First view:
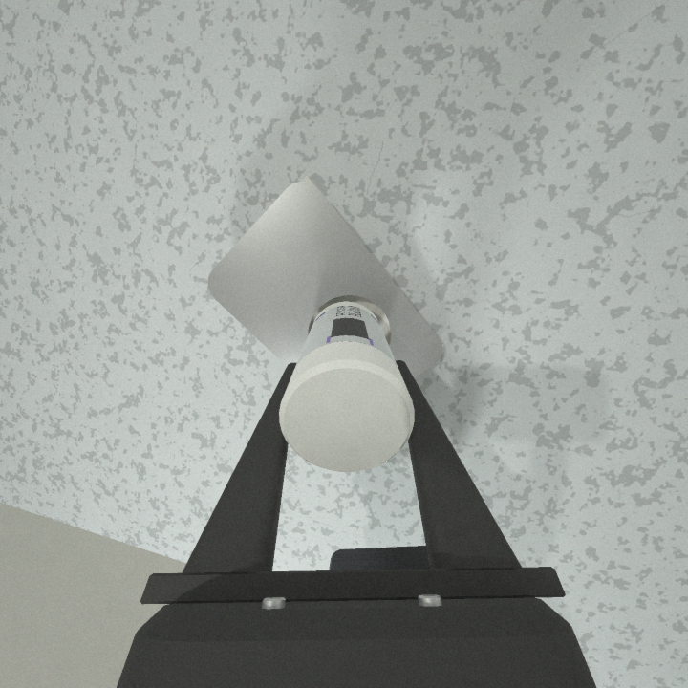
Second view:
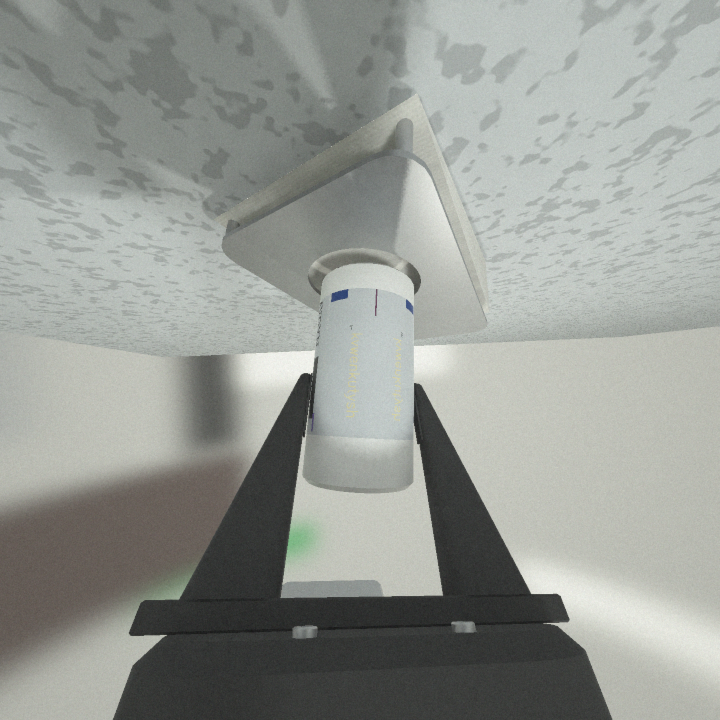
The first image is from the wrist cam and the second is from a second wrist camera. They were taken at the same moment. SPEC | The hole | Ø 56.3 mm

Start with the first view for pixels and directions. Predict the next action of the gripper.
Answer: It's lined up and straight, so slide it straight in.
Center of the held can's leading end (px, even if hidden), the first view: (346, 335)
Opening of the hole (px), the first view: (349, 337)
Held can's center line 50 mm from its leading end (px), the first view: (346, 368)
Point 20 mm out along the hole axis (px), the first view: (350, 347)
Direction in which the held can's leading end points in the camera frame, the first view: [0.01, -0.36, 0.93]
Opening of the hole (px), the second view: (364, 284)
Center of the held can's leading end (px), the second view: (367, 287)
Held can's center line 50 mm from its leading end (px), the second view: (362, 384)
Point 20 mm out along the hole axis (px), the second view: (361, 321)
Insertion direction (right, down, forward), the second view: [0.06, -0.97, 0.25]
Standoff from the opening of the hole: 0.5 mm
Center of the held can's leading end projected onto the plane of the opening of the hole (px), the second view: (367, 286)
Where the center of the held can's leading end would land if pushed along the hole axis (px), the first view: (346, 335)
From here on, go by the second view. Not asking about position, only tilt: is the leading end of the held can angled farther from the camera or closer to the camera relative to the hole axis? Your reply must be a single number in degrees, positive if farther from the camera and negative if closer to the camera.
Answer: 1
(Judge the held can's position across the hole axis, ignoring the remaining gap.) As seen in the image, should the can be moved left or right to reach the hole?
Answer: Left
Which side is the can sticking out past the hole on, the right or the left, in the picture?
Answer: right
